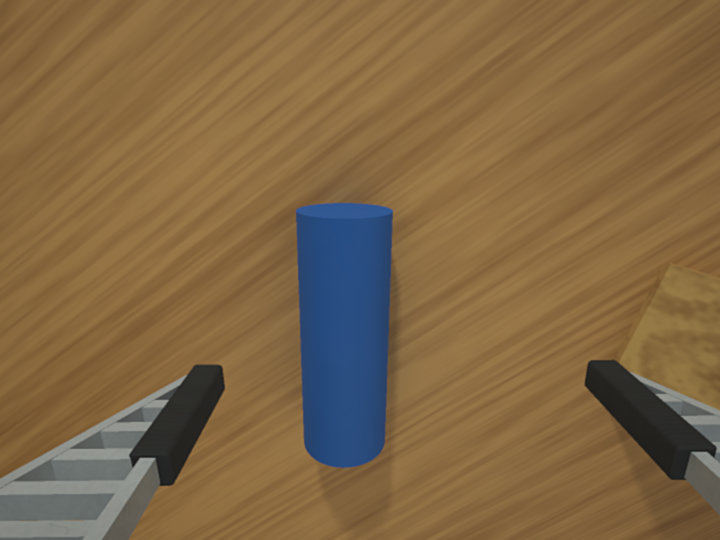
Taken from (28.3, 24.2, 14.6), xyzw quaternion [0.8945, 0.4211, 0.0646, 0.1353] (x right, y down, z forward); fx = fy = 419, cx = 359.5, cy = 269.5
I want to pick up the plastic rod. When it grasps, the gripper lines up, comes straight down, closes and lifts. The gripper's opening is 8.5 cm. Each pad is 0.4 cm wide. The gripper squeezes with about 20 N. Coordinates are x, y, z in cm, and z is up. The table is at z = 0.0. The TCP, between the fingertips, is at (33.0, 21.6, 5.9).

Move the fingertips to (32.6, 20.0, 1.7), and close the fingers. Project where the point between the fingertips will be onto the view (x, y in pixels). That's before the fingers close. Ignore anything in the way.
(345, 324)

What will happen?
It's held firmly, and lifts cleanly.
